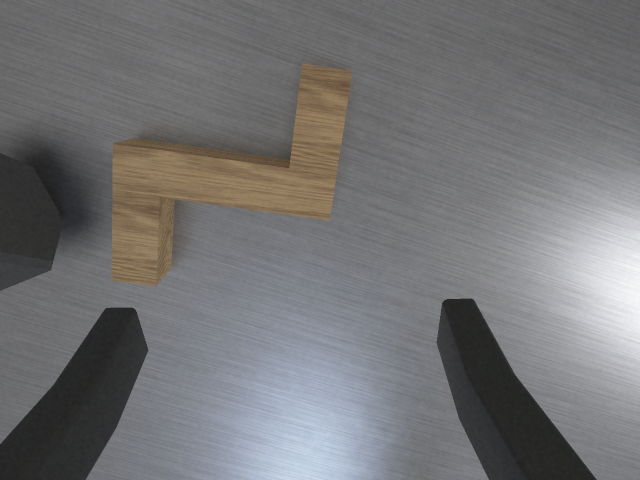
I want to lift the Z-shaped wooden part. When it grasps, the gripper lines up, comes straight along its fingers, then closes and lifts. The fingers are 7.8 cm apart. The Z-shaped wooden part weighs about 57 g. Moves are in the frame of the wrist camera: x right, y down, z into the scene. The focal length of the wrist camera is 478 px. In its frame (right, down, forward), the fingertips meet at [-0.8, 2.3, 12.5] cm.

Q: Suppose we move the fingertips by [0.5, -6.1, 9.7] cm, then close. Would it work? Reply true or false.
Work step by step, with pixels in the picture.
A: Open fingertips: [230, 160] and [398, 155]
Their height above the table: 1.2 cm
Way in: a finger hits the Z-shaped wooden part at [225, 188].
Answer: false

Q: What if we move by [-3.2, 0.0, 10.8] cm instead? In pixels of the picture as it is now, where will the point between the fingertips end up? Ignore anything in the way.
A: [239, 286]

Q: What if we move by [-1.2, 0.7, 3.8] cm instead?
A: [263, 328]

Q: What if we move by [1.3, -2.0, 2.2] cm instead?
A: [337, 249]

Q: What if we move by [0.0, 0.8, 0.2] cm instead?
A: [290, 355]

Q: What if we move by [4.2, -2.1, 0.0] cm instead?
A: [448, 248]

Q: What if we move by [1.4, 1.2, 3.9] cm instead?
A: [337, 341]

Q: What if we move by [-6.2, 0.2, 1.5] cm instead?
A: [81, 325]

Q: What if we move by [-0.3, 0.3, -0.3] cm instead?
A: [279, 339]
